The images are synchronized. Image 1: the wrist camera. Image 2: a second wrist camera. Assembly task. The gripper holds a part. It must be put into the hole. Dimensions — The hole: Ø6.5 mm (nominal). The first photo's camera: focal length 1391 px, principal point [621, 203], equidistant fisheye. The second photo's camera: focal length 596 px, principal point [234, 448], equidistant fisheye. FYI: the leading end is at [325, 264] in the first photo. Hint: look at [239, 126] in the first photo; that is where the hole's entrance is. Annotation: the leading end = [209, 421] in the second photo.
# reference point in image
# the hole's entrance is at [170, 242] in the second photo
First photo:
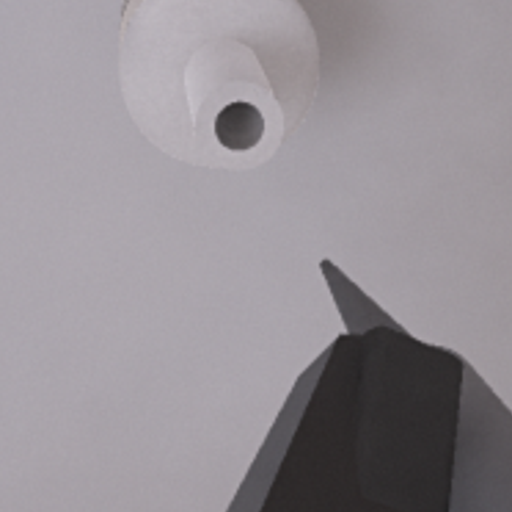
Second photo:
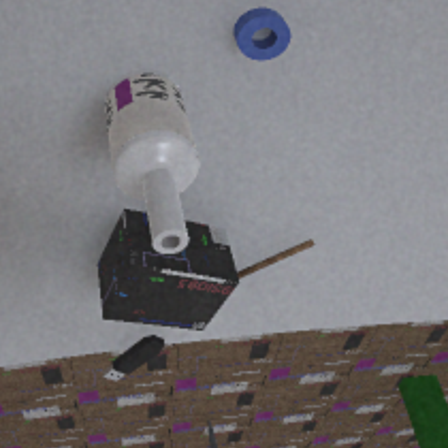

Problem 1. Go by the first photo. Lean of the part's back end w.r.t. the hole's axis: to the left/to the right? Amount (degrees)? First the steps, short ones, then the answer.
Leading end at [325, 264]
30 mm back along its center line: [419, 396]
If it were straight, that would be at [393, 417]
The difference has a component of 27.7 px to the right
At about 15.25 px/mm, that's 27.7 / 15.25 = 1.8 mm
Its back end leans asin(1.8 / 30) = 3° that way, so its leading end points to the left
Answer: right, 3°
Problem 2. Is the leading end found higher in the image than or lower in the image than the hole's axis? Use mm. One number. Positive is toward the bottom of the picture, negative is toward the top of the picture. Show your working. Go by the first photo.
Leading end at [325, 264], hole at [239, 126]
Gap along the axis ≈ 63.4 mm
Pushed straight in, it lands at [255, 99]
Its miss has a component of 24.9 px toward the top of the picture
Scale that way ≈ 7.7 px/mm
Offset = 24.9 / 7.7 = 3.2 mm
Answer: -3.2
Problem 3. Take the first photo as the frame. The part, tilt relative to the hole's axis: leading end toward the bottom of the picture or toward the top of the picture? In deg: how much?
down, 2°
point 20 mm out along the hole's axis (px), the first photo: [253, 168]
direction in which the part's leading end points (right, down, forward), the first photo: [-0.39, -0.24, 0.89]
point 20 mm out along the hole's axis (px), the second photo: [180, 289]
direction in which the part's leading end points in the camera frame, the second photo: [-0.19, -0.93, 0.31]
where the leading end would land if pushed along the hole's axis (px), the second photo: [173, 249]
